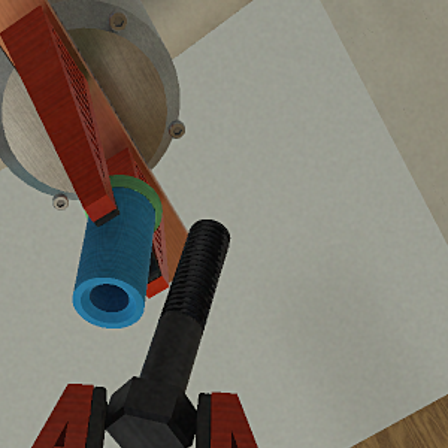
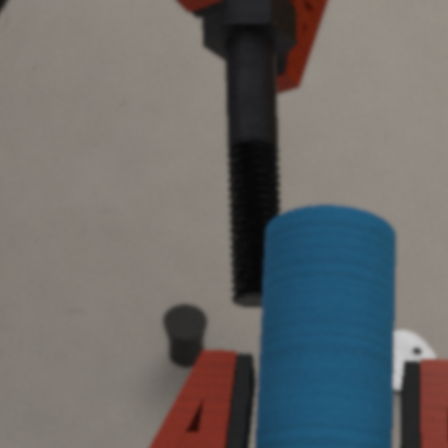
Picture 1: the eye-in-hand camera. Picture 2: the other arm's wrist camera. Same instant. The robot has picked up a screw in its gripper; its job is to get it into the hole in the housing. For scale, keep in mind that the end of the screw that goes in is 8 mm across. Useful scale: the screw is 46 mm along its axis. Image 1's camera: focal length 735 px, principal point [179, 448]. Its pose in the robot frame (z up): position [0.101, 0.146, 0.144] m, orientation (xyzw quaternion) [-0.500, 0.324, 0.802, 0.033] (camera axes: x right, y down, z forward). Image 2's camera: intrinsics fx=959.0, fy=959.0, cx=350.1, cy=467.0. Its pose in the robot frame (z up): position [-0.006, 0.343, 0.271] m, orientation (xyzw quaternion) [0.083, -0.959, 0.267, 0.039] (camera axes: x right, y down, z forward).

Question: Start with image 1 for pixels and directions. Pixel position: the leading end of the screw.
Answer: [210, 235]
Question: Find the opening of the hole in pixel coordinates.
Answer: [108, 304]
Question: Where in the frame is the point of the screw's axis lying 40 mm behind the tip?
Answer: [155, 407]
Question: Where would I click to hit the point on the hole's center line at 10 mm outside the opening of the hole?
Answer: [102, 339]
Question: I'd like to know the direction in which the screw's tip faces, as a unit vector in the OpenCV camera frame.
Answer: [0.24, -0.82, 0.52]
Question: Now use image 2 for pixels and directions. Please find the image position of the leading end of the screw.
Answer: [257, 302]
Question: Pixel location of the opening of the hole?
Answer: [331, 236]
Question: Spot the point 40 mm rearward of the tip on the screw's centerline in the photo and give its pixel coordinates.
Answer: [250, 42]
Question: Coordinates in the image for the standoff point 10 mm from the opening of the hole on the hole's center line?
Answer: [333, 160]
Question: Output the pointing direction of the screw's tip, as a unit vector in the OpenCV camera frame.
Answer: [0.04, 1.00, -0.06]
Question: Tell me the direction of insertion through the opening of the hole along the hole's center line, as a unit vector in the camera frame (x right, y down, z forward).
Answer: [-0.03, 0.97, -0.23]
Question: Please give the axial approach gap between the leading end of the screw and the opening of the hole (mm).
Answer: 4 mm
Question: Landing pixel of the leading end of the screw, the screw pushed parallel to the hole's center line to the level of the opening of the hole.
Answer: [256, 324]
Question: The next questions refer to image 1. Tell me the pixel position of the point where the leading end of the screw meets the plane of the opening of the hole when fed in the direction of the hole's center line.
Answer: [210, 222]
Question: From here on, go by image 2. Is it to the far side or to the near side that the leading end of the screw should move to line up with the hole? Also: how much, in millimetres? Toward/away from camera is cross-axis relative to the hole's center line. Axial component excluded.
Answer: near side, 30 mm
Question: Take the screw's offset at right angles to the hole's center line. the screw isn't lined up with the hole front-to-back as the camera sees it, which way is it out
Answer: back, away from the camera
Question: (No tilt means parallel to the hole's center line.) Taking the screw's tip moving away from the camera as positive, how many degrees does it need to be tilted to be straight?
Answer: -9.2°
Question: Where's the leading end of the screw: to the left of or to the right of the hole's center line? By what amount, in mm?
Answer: left, 9 mm
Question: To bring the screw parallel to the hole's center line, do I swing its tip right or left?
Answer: left
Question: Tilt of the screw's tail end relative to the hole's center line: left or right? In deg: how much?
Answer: left, 4.3 degrees
